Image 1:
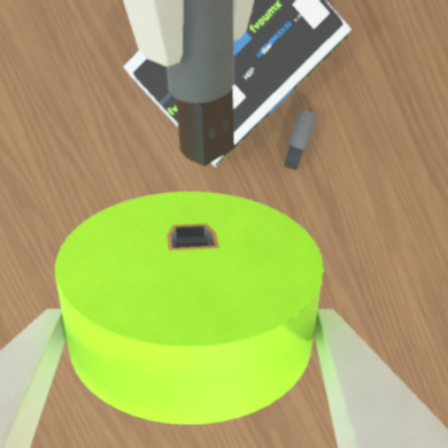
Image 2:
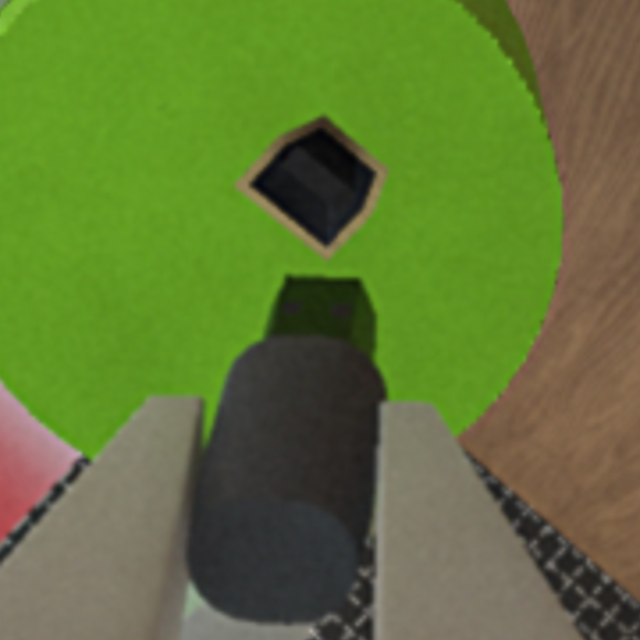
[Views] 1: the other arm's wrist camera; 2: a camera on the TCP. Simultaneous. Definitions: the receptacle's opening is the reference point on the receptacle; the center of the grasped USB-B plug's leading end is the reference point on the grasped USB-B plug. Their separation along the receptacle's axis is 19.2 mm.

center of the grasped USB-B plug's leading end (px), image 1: (205, 152)
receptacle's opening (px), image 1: (191, 236)
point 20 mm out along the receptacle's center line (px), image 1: (191, 144)
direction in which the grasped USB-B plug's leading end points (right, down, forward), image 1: [0.03, 0.70, 0.71]
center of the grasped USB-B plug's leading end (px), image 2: (323, 319)
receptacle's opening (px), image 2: (318, 183)
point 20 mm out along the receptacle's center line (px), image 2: (314, 288)
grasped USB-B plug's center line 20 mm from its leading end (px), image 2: (294, 453)
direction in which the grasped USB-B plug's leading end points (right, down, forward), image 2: [0.08, -0.54, 0.84]
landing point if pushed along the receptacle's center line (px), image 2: (326, 216)
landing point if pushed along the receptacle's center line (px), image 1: (204, 240)
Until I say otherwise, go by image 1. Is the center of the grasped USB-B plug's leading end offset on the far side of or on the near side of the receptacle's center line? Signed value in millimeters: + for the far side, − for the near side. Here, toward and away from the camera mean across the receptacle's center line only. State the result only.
-2
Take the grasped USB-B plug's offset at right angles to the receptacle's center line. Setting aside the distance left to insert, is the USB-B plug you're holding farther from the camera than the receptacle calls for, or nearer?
Nearer
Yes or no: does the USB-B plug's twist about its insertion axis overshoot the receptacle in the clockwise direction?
No
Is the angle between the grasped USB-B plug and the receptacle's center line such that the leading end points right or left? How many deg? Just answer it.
right, 3°
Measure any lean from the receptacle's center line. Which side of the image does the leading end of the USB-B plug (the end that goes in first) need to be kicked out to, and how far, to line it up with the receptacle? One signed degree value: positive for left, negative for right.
3°
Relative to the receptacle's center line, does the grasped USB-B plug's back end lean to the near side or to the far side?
near side
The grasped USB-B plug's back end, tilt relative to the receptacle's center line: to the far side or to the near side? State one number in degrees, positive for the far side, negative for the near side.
-4
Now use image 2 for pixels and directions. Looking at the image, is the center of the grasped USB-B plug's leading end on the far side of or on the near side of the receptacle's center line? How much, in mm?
far side, 3 mm
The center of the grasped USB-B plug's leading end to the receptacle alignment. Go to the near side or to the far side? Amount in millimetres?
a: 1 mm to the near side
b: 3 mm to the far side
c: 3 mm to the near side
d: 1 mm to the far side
c
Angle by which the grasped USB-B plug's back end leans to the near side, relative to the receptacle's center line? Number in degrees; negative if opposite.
0
